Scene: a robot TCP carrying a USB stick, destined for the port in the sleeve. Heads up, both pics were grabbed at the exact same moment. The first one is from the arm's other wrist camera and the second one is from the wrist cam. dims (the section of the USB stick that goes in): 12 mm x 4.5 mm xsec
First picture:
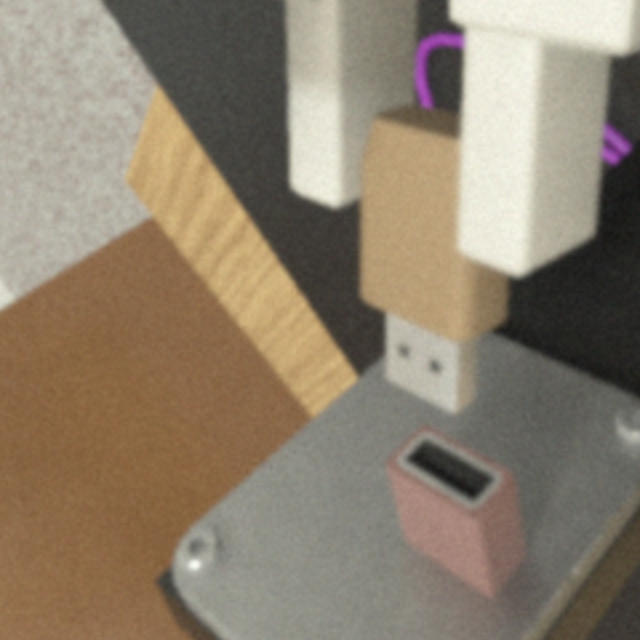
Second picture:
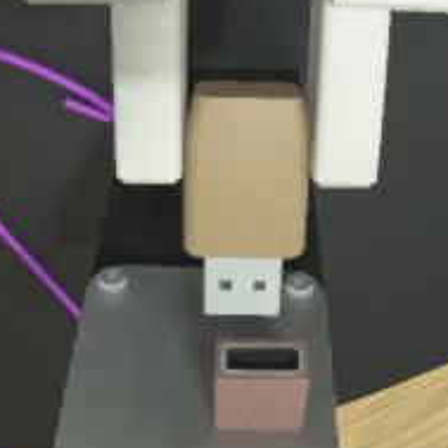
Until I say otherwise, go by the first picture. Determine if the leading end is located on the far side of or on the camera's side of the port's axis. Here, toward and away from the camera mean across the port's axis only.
Far side
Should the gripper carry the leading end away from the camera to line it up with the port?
No
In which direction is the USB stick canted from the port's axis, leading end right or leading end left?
Left
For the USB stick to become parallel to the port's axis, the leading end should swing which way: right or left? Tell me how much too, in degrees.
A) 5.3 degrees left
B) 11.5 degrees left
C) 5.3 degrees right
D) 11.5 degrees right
D
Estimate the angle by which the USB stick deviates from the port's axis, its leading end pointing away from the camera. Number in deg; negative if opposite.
-10.5
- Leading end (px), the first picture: [429, 389]
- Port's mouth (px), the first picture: [448, 468]
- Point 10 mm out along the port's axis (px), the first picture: [437, 415]
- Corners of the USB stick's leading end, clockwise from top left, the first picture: [384, 379], [407, 366], [476, 400], [454, 415]
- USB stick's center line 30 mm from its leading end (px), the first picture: [435, 175]
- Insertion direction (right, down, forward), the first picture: [0.17, 0.85, 0.50]
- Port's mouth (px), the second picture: [262, 359]
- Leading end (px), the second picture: [241, 308]
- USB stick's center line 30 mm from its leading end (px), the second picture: [246, 134]
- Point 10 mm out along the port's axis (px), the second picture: [265, 321]
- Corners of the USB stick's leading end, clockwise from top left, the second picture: [204, 299], [277, 301], [278, 316], [204, 314]
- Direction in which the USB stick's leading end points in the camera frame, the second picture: [-0.01, 0.95, 0.32]
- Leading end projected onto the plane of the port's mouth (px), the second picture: [239, 345]
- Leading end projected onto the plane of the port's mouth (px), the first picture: [440, 441]
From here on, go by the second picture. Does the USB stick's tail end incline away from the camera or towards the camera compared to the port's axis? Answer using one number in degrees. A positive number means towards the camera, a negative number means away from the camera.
-15.5
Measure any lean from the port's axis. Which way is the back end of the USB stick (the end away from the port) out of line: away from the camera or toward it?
Away from the camera
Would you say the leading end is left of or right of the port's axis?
Left
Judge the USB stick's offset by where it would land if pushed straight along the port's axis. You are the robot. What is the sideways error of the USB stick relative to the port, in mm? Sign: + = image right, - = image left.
-4 mm
